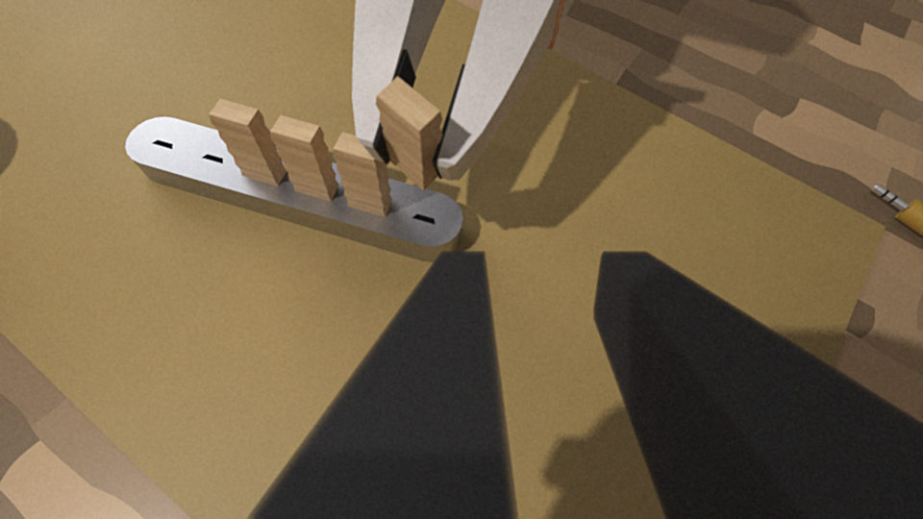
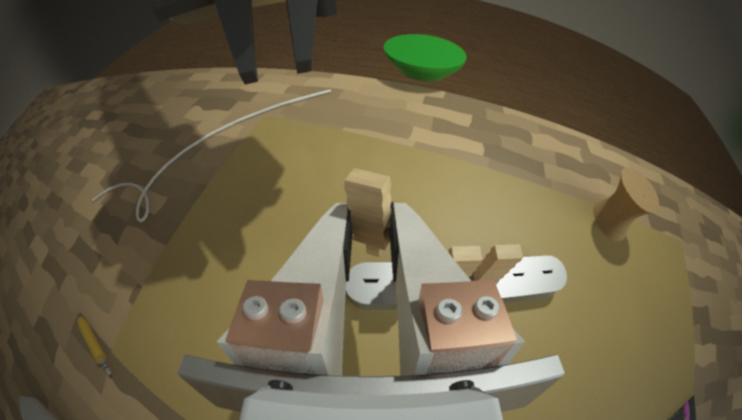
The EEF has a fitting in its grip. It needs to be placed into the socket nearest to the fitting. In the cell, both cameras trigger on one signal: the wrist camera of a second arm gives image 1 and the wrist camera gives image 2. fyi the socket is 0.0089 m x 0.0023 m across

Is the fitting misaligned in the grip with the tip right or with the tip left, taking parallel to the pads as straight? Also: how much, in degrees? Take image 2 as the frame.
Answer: right, 3 degrees

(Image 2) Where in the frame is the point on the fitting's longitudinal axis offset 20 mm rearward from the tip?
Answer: (371, 223)

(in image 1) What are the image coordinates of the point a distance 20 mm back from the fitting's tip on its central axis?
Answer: (413, 150)

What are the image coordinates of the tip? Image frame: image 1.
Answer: (416, 181)

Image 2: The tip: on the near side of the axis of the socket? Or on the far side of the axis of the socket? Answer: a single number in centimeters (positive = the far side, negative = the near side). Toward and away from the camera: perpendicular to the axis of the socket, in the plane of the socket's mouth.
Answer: 0.30

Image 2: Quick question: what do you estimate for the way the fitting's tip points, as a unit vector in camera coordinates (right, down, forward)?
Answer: [0.06, 0.70, 0.71]

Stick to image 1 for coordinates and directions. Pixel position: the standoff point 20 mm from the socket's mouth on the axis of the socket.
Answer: (423, 186)

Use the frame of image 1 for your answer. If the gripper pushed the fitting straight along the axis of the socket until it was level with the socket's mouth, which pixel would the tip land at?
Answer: (418, 224)

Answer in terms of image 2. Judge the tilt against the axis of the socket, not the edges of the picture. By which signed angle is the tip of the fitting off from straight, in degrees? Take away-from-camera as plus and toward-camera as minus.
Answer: -11°

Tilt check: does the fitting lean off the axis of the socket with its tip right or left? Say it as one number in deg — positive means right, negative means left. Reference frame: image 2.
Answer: 3

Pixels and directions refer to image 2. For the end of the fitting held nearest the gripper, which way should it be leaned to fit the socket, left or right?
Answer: right

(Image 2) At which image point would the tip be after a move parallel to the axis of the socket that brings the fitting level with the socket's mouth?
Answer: (373, 275)

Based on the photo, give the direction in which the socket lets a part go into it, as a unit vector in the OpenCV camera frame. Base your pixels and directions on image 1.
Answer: [-0.04, 0.45, 0.89]

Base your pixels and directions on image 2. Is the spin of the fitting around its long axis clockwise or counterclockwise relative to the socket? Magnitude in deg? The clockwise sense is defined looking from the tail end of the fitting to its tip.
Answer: clockwise, 24 degrees

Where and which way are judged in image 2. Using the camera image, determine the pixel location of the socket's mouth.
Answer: (371, 280)

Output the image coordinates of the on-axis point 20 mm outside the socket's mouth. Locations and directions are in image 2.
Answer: (371, 265)

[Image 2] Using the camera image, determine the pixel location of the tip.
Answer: (373, 254)

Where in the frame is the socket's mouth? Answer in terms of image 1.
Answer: (424, 218)

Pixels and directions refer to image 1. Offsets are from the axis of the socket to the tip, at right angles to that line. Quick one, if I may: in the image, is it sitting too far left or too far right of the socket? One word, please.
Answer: left

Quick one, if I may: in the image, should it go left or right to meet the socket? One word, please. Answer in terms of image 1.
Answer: right
